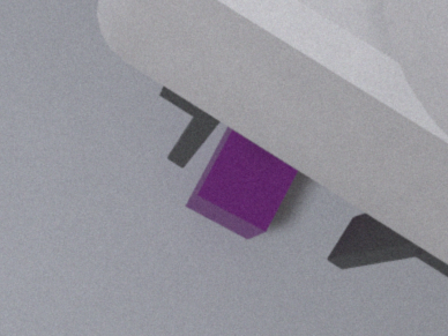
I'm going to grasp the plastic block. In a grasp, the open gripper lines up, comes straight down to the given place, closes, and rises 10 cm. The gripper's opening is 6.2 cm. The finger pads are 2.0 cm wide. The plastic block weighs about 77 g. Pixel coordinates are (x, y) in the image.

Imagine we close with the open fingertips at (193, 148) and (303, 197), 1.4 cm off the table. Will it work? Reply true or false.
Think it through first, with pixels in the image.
Way in: clear.
The fingers overlap it by 2.5 cm from their tips.
Width at the pads: 3.8 cm
Once gripped, the pads press on it head-on.
Weight: about 77 g
Center of mass: (250, 167), 0.2 cm horizontally from the middle of where it's gripped
The pads can hold that.
Answer: true
